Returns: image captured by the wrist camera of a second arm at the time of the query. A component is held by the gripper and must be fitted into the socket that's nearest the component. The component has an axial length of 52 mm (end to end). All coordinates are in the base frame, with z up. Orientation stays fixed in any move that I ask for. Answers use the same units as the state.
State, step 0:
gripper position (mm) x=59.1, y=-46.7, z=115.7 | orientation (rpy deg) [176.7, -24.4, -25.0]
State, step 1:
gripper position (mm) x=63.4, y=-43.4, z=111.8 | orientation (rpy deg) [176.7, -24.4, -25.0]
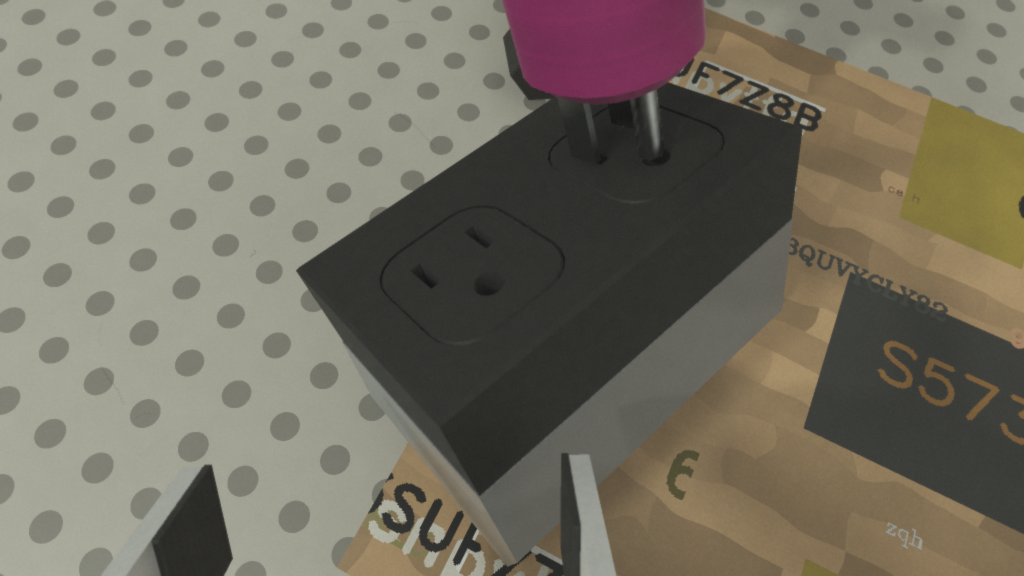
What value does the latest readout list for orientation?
[176.7, -24.4, -25.0]

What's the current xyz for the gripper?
x=63.4, y=-43.4, z=111.8

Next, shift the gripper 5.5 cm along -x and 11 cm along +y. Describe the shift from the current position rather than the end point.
x=-55.0, y=110.0, z=0.0

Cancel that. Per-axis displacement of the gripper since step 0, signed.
x=4.3, y=3.3, z=-3.9
